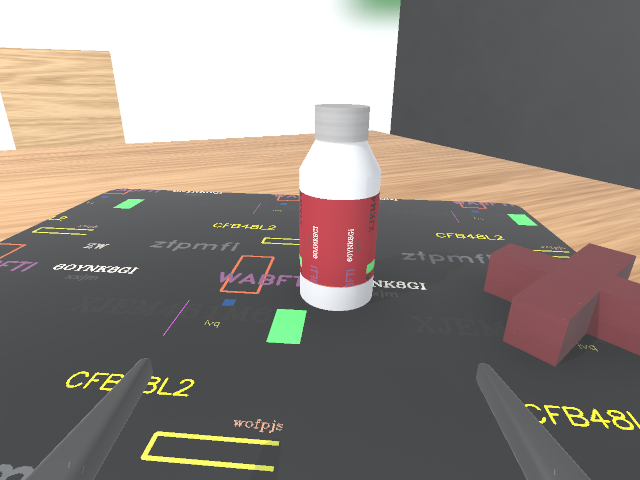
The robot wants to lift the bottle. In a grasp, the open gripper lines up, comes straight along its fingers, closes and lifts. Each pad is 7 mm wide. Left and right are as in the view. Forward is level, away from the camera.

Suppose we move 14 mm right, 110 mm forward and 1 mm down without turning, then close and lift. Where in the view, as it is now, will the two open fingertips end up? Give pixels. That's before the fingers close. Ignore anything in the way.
(258, 228) and (428, 231)

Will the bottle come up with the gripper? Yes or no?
No
